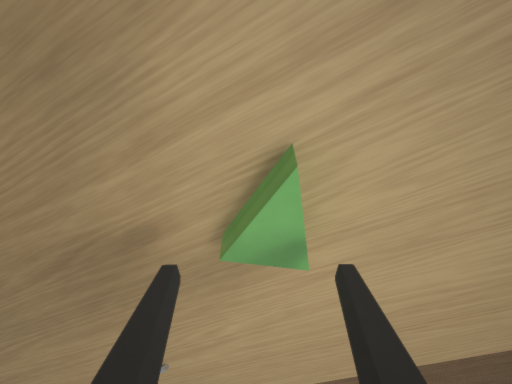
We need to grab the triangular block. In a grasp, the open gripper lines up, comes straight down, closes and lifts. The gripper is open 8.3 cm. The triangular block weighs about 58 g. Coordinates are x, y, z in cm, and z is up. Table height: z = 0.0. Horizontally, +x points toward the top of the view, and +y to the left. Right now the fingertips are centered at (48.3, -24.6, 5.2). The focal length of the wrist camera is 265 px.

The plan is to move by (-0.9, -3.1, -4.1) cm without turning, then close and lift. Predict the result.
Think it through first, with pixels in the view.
Open fingertips: (241, 227) and (365, 226)
Their height above the table: 1.2 cm
Way in: a finger hits the triangular block at (239, 235).
Answer: A finger hits the triangular block on the way in.

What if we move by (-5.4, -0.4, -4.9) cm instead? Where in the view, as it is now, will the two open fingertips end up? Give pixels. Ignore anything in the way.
(209, 260) and (314, 259)

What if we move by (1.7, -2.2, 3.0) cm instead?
(208, 309) and (416, 308)
